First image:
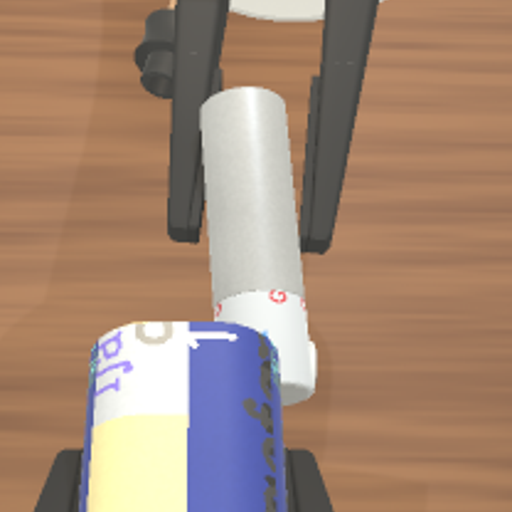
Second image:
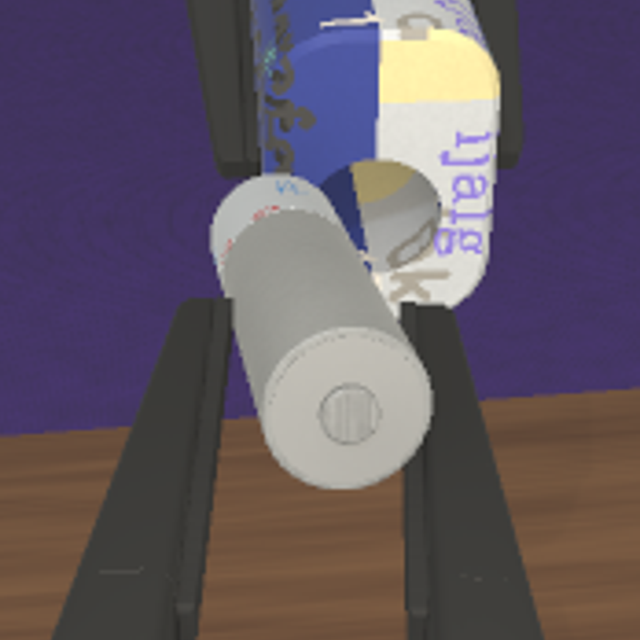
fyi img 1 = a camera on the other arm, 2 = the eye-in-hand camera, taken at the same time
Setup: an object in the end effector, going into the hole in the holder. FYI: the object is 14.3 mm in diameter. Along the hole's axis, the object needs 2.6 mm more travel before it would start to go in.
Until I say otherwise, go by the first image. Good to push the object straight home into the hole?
No. Swing the object's rear end 3 degrees to the right and 17 degrees away from the viewer, pivoting on its tip. Move the object 1.1 cm to the left. Then slide it straight in.
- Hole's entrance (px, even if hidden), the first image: (191, 412)
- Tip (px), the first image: (266, 397)
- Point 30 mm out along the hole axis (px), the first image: (192, 258)
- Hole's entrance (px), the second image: (373, 218)
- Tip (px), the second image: (274, 234)
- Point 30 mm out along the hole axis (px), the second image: (409, 387)
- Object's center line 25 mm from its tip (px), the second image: (305, 309)
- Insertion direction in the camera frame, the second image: [-0.11, -0.49, 0.87]
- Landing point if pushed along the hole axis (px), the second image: (272, 221)
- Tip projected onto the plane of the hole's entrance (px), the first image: (267, 412)
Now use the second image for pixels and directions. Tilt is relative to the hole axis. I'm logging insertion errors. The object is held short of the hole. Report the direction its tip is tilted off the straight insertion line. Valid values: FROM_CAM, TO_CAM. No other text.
FROM_CAM
